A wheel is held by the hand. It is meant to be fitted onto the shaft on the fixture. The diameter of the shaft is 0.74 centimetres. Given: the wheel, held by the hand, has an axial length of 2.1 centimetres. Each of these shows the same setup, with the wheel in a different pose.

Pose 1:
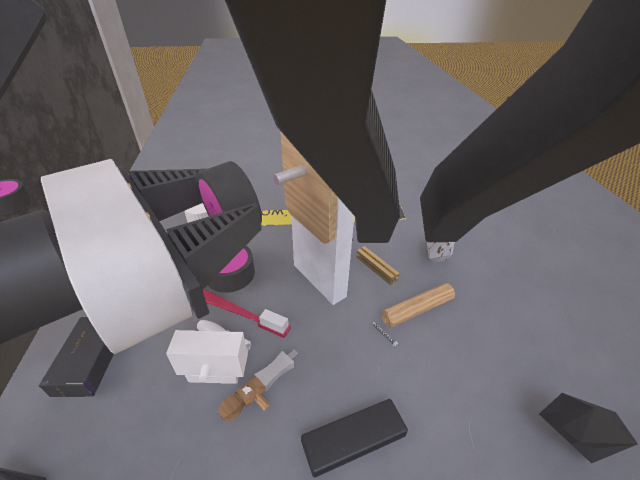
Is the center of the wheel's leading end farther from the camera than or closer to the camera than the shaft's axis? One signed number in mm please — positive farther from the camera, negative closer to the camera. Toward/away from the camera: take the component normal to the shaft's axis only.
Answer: +4.4

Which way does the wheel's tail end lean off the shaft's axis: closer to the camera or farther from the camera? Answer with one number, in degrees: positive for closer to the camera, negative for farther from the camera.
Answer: -2

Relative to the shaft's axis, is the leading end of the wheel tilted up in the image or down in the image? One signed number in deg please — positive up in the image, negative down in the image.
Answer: +2

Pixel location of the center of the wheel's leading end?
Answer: [244, 195]

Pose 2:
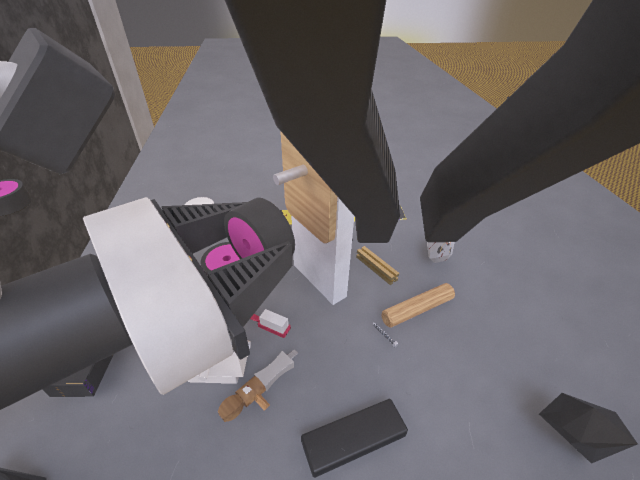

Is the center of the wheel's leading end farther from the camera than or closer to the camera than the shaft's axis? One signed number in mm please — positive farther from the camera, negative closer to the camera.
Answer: +6.2

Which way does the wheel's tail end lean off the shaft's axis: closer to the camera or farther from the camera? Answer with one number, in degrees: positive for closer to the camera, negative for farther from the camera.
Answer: +9

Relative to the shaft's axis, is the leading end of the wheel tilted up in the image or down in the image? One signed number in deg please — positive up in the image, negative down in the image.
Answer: +7

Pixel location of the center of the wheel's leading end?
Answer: [271, 228]

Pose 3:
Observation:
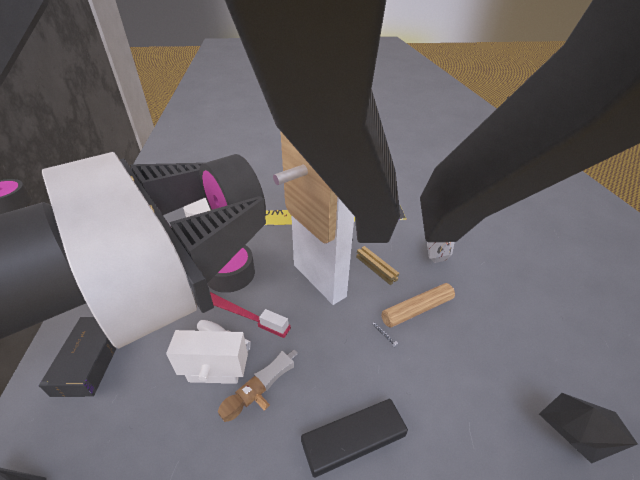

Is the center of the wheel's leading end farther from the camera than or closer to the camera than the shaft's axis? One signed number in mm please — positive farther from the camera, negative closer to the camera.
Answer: 0.0

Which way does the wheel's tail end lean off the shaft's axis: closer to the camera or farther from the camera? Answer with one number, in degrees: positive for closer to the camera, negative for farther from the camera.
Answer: 0

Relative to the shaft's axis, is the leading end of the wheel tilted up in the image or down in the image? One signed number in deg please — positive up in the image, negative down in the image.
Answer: 0

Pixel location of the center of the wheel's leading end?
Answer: [248, 189]
